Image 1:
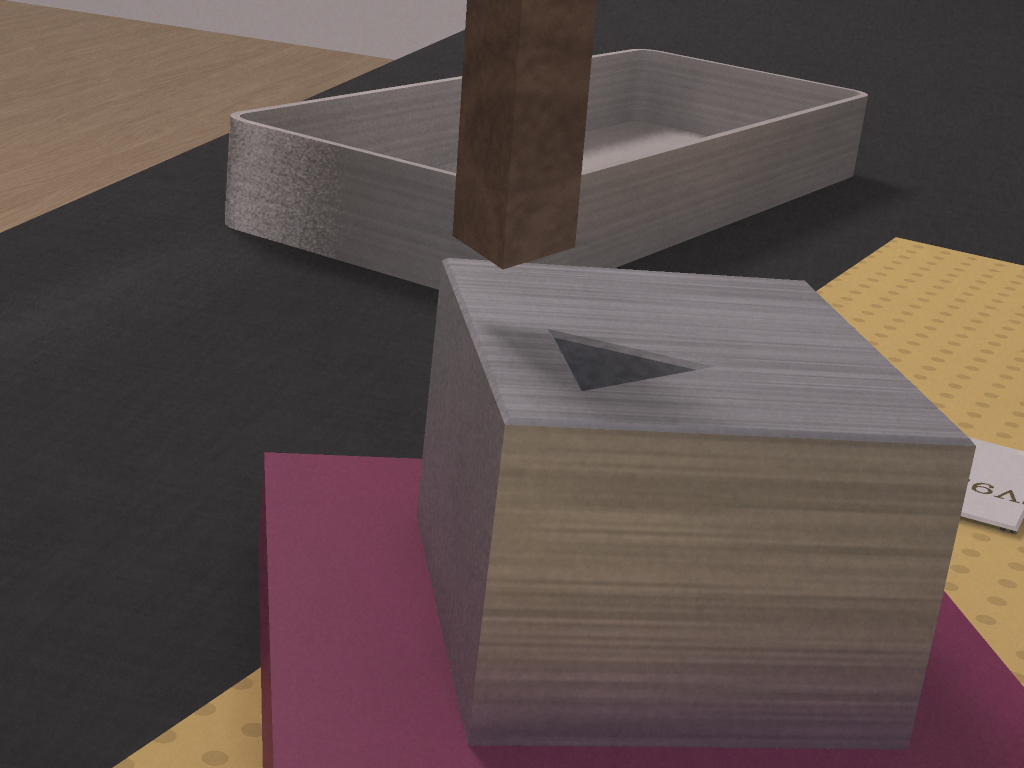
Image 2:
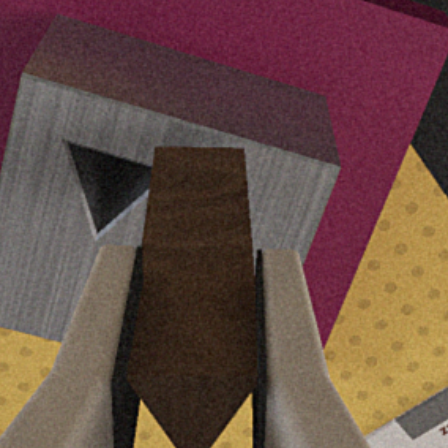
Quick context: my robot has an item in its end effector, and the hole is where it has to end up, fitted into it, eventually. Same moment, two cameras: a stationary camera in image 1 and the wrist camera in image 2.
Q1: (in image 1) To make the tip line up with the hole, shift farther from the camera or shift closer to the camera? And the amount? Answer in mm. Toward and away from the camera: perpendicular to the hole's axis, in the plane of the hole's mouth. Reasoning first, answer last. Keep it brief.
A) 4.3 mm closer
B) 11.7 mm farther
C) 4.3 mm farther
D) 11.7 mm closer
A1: Image 1: tip at [510, 250], hole at [614, 361]
Image 2: tip at [199, 171], hole at [110, 184]
Let g be the gap along the axis, d the offset away from image 1's camera, and s the offset to the right in image 1
s ≈ -14.4 mm
In image 1 it looks 12.0 mm out along the axis: 0.95 g + 0.32 d + 0.01 s = 12.0
In image 2 it looks 14.6 mm across the axis (right is positive): 0.98 d - 0.22 s = 14.6
Solving: g = 8.9 mm, d = 11.7 mm
Answer: D
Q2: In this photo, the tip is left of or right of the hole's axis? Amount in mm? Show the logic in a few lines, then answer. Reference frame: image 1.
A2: Tip at [510, 250], hole at [614, 361]
Gap along the axis ≈ 8.9 mm
Pushed straight in, it lands at [502, 317]
Its miss has a component of 116.1 px left
Scale that way ≈ 8.03 px/mm
Offset = 116.1 / 8.03 = 14.5 mm
Answer: Left, 14.5 mm
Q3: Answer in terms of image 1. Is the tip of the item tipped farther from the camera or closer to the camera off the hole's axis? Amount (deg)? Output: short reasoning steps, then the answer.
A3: If it were straight, the item would be seen about 74° from end-on
It's seen about 75° from end-on
Its rear end leans 75 - 74 = 1° farther from the camera, so its tip points closer to the camera
Answer: Closer, 1°
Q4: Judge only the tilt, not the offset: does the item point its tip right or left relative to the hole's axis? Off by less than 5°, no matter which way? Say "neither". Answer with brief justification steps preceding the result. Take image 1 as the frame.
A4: Tip at [510, 250]
30 mm back along its center line: [528, 8]
If it were straight, that would be at [537, 9]
The difference has a component of 9.5 px left
At about 8.34 px/mm, that's 9.5 / 8.34 = 1.1 mm
Its rear end leans asin(1.1 / 30) = 2° that way, so its tip points right
Answer: neither
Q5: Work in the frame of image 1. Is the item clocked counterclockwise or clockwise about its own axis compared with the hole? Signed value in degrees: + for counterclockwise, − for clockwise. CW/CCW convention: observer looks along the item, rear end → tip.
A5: +16
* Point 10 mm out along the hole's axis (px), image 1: [625, 282]
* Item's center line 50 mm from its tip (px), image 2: [196, 307]
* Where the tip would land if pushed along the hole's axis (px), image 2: [201, 152]
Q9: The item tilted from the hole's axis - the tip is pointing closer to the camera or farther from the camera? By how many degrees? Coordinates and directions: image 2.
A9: Farther, 2°
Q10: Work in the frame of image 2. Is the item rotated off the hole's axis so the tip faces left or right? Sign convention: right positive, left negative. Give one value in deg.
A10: -1
